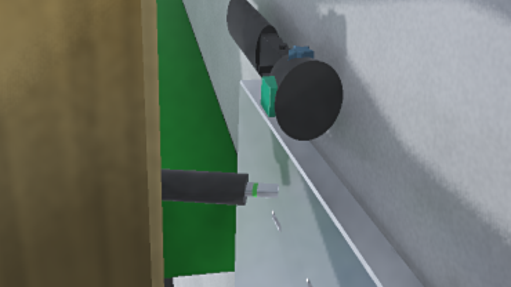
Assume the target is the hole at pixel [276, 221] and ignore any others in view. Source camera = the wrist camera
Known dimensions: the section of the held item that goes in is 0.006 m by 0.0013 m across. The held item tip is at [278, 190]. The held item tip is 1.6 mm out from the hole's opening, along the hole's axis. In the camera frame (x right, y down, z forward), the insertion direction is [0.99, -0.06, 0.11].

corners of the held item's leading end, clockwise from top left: [278, 183], [278, 189], [278, 199], [278, 192]
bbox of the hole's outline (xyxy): [272, 210, 280, 232]
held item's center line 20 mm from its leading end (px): [177, 185]
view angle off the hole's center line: 75°
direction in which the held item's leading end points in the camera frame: [0.98, 0.03, -0.20]
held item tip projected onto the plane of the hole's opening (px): [286, 190]
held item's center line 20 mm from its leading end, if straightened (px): [176, 199]

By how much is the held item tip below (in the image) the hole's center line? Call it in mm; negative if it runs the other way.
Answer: -5.9

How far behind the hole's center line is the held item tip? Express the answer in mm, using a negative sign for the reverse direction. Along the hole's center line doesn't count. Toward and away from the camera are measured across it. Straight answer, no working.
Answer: -10.1

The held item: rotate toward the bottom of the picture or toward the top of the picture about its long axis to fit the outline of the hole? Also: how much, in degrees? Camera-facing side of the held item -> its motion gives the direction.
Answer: down, 12°

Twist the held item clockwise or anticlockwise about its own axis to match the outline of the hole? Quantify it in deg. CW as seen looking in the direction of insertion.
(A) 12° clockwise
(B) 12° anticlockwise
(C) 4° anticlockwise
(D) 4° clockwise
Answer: A

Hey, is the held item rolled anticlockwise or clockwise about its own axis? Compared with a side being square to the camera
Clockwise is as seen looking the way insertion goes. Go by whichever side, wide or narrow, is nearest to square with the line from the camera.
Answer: clockwise

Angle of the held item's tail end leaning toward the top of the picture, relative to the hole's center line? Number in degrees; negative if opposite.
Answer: +9

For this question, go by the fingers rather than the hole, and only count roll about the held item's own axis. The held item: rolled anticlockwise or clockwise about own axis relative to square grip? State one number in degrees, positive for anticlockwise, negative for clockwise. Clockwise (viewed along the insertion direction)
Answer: +15

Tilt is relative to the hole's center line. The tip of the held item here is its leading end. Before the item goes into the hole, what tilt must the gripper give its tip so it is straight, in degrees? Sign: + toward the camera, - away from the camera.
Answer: -16°

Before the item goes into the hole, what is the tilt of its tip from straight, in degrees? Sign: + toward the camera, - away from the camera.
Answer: +16°
